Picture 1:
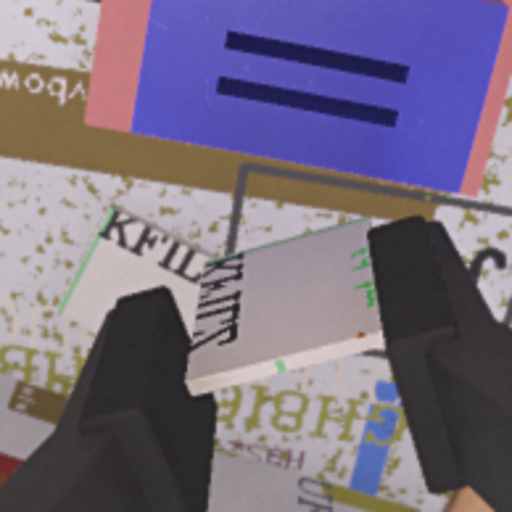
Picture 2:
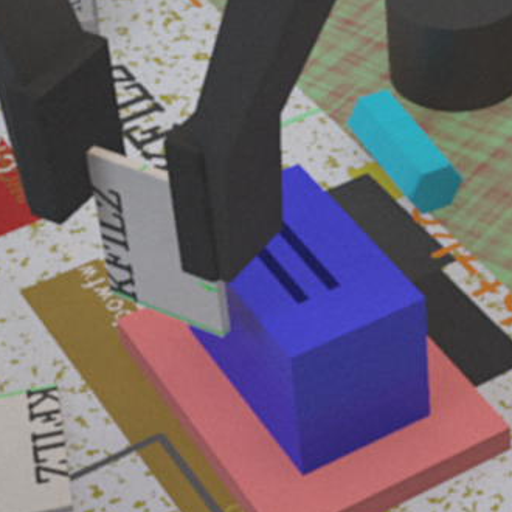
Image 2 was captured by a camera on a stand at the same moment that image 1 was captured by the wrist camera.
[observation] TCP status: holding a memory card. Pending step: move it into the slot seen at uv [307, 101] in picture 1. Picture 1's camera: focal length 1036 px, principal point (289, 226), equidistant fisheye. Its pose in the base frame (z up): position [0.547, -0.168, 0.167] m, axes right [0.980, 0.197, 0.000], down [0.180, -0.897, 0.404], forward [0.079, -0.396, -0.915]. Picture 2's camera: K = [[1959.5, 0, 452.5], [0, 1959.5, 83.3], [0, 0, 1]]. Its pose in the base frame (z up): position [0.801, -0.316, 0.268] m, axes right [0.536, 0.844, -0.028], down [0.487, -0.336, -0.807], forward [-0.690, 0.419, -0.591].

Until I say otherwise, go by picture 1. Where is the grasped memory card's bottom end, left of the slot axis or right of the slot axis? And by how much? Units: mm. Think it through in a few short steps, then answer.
Leading end at (288, 244), slot at (307, 101)
Gap along the axis ≈ 0.2 mm
Pushed straight in, it lands at (288, 244)
Its miss has a component of 22.3 px left
Scale that way ≈ 7.35 px/mm
Offset = 22.3 / 7.35 = 3.0 mm
Final answer: 3.0 mm left
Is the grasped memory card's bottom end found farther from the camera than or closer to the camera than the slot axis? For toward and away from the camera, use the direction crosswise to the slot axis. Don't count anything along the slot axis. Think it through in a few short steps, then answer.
Picture 1: leading end at (288, 244), slot at (307, 101)
Picture 2: leading end at (170, 312), slot at (271, 263)
Let g be the gap along the axis, d the offset away from picture 1's camera, and s the offset to the right in picture 1
s ≈ -3.0 mm
In picture 1 it looks 19.7 mm out along the axis: 0.29 g + 0.96 d + 0.04 s = 19.7
In picture 2 it looks -6.4 mm out along the axis: 0.75 g - 0.39 d - 0.53 s = -6.4
Solving: g = 0.1 mm, d = 20.6 mm
Final answer: farther
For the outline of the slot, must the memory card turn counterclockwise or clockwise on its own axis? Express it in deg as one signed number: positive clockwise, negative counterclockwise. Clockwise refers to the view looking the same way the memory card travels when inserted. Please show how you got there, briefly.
Across its leading end, its midline runs from (207, 267) to (371, 221)
Matched to the slot, that would run from (204, 229) to (371, 259)
So it's rolled about 28° counterclockwise
Final answer: 28
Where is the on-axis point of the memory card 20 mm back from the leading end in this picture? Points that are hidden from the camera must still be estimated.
(288, 313)
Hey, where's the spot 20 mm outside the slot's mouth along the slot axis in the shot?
(310, 152)
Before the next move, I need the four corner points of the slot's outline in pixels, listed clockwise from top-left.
(218, 75), (399, 110), (394, 127), (215, 93)
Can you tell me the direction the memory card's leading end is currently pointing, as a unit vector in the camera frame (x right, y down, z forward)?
[0.00, -0.40, 0.91]
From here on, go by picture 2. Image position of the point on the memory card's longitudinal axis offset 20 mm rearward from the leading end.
(156, 224)
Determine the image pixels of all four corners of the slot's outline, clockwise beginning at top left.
(234, 229), (246, 224), (310, 299), (298, 304)
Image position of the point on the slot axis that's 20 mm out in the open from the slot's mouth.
(261, 176)
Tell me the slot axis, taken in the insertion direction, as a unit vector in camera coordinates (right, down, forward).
[0.03, 0.81, 0.59]
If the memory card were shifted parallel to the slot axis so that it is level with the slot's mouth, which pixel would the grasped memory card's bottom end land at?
(170, 313)
